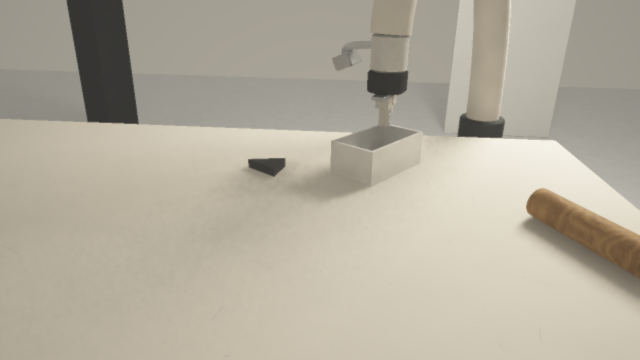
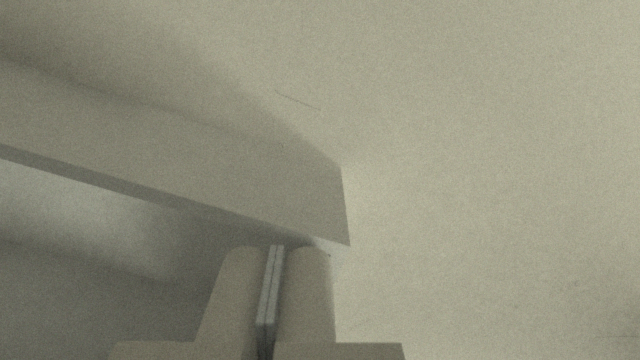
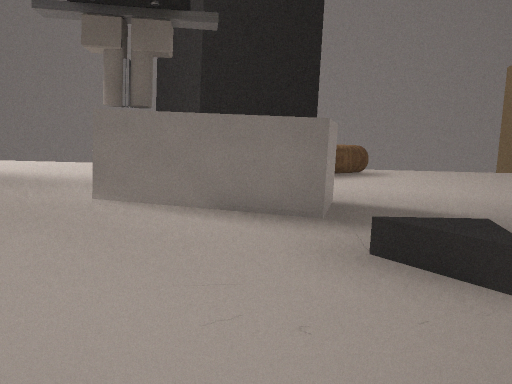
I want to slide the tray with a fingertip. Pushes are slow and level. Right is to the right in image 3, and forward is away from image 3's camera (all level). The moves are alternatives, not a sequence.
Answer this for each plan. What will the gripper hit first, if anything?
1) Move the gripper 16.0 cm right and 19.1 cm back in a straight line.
Nothing
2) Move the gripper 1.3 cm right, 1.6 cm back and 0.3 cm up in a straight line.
Nothing
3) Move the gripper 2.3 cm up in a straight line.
Nothing
